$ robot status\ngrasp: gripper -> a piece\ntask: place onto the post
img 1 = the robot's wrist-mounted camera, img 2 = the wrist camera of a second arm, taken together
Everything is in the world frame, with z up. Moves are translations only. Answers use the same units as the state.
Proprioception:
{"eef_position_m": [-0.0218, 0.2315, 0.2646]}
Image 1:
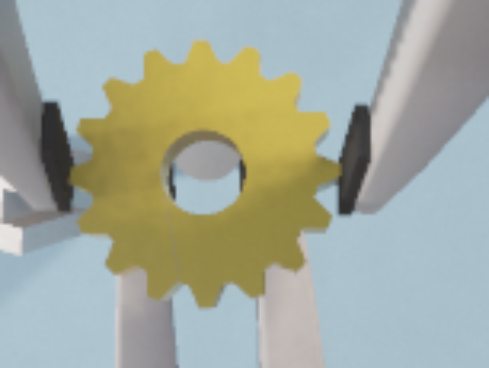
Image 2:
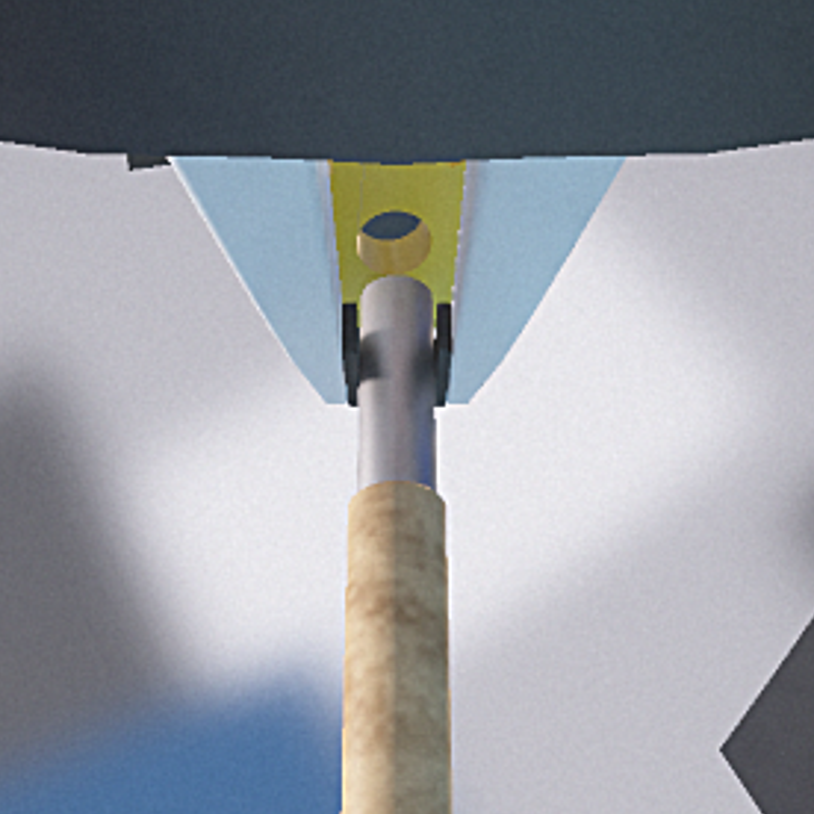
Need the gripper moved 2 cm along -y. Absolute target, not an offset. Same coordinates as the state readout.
[-0.0218, 0.2115, 0.2646]
